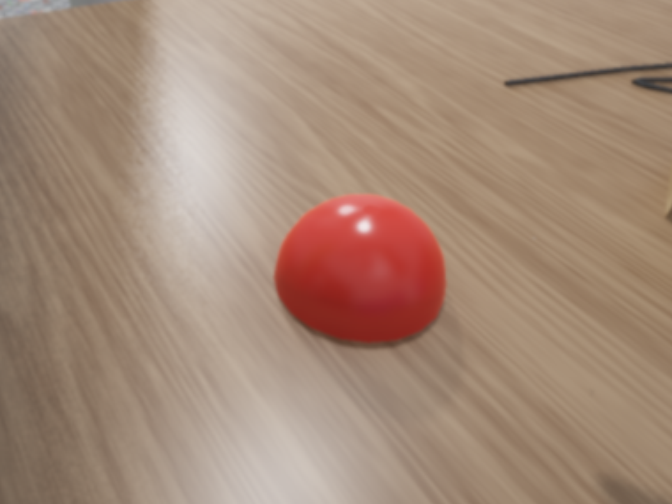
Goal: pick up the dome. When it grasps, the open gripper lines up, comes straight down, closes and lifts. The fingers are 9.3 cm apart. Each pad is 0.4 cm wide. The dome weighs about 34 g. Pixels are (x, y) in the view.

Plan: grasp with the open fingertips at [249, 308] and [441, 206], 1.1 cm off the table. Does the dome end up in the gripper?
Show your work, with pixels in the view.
Way in: clear.
The fingers overlap it by 1.9 cm from their tips.
Width at the pads: 5.5 cm
Once gripped, the pads press on it about 20° from head-on.
Weight: about 34 g
Center of mass: [363, 255], 0.4 cm horizontally from the middle of where it's gripped
The pads can hold that.
Answer: Yes
